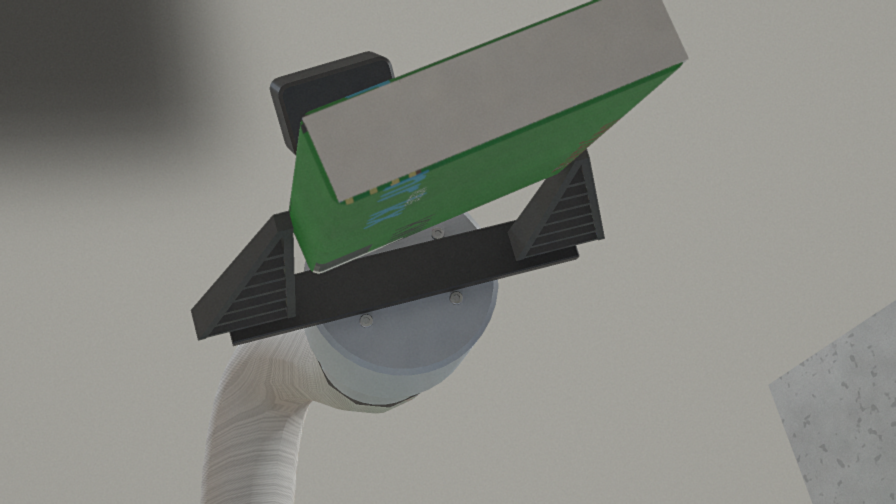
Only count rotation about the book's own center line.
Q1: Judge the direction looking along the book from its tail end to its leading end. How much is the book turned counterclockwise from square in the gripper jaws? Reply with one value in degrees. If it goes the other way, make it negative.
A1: -9
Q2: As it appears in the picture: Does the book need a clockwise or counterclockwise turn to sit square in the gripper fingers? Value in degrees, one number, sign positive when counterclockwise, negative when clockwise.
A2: -9
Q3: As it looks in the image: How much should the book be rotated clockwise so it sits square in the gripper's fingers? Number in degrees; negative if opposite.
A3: 9
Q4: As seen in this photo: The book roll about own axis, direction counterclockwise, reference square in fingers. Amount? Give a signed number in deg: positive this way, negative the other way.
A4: 9
